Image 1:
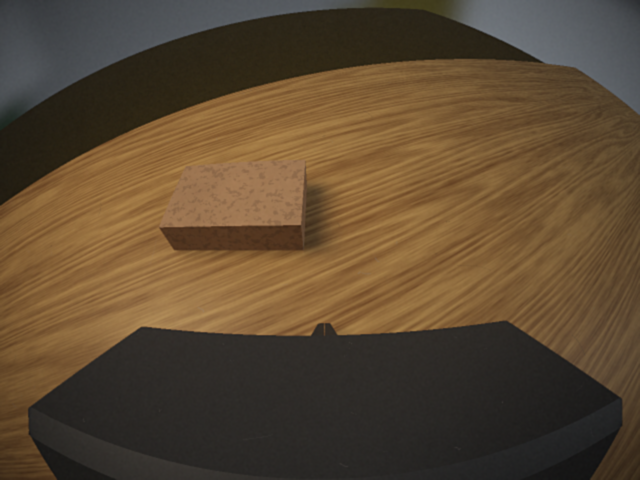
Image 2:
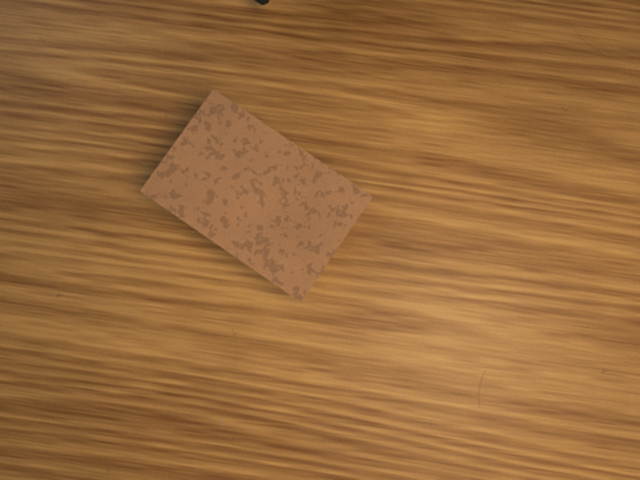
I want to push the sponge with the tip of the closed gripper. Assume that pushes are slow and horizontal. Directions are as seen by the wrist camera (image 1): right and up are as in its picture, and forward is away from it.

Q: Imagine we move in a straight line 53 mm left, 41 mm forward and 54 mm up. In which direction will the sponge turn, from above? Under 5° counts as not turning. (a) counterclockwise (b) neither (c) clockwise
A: b

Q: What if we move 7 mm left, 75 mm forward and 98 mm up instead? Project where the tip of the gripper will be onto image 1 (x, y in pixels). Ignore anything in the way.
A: [314, 172]

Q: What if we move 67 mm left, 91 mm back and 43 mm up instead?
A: [77, 249]
